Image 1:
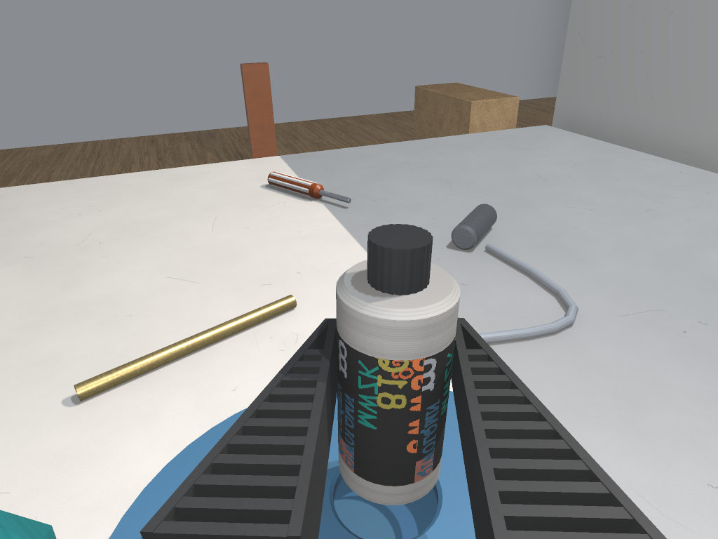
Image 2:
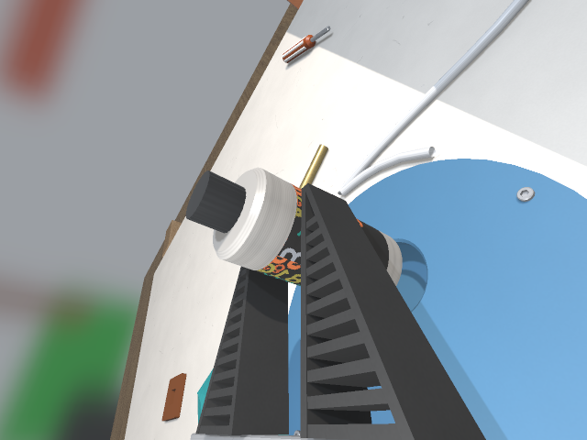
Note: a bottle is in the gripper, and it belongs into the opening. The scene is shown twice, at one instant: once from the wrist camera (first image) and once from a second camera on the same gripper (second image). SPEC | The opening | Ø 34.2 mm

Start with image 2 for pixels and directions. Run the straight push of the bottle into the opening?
Yes. It's lined up and straight, so slide it straight in.
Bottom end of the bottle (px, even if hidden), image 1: (388, 465)
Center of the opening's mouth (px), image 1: (385, 491)
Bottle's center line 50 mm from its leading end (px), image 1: (395, 332)
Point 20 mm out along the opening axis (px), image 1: (385, 447)
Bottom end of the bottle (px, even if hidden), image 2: (373, 270)
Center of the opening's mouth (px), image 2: (390, 278)
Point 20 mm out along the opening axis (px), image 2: (357, 265)
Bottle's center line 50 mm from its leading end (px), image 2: (275, 228)
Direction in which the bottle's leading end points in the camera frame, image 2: [0.79, 0.37, 0.49]
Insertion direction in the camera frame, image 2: [0.81, 0.34, 0.48]
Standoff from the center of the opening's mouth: 12.1 mm
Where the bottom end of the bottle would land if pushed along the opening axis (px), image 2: (392, 277)
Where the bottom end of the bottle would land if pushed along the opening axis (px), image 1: (388, 491)
